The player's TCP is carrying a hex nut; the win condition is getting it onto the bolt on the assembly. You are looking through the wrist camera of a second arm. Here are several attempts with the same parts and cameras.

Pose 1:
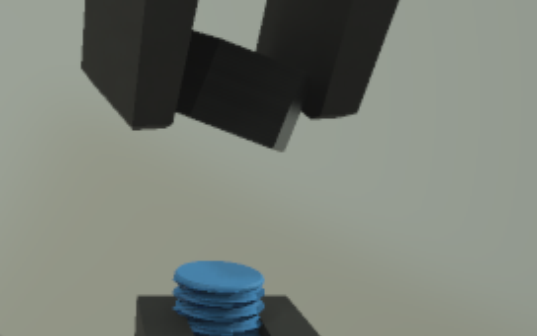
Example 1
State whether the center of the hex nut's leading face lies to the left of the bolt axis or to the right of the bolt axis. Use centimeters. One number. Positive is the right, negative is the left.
-0.21
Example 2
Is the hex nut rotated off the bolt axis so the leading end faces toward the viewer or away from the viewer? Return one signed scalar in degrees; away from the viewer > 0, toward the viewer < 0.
-9
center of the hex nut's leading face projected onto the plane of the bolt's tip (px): [202, 272]

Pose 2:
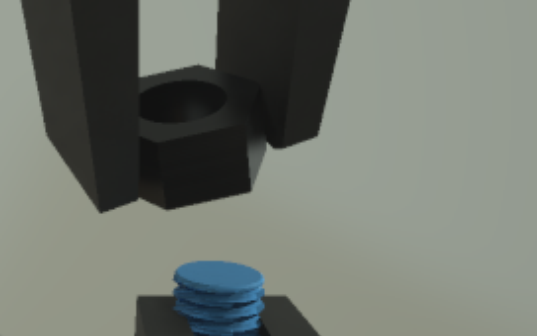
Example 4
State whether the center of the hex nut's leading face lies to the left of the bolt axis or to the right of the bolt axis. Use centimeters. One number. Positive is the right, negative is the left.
-0.45
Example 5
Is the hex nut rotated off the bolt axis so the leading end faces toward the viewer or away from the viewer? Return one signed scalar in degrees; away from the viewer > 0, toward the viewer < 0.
19
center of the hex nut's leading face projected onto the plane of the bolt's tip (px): [184, 260]

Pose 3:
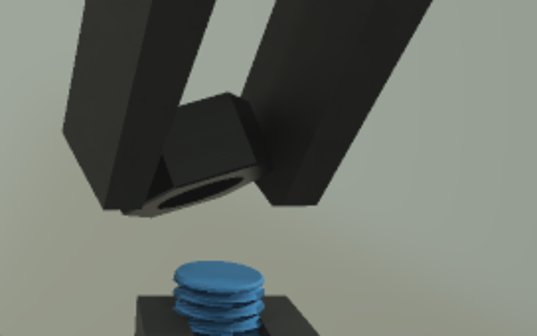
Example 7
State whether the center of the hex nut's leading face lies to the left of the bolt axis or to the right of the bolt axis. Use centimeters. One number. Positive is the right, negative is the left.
-0.27
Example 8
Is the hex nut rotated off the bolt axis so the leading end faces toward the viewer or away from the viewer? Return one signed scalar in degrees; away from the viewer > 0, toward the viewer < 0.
-22
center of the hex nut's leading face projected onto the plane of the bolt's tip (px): [198, 262]

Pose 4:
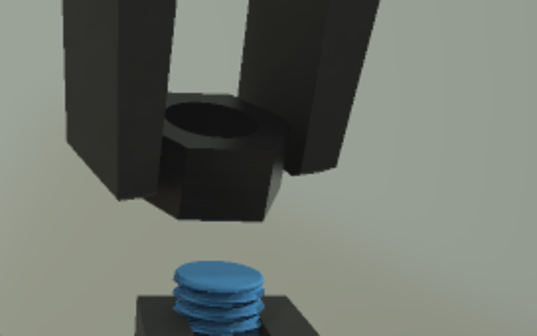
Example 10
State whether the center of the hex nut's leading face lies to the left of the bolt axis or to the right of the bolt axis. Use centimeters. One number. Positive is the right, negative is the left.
-0.28
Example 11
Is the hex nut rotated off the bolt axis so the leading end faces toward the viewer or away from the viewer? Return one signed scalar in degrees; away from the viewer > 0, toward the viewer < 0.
12
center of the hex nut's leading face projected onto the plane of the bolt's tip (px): [197, 261]
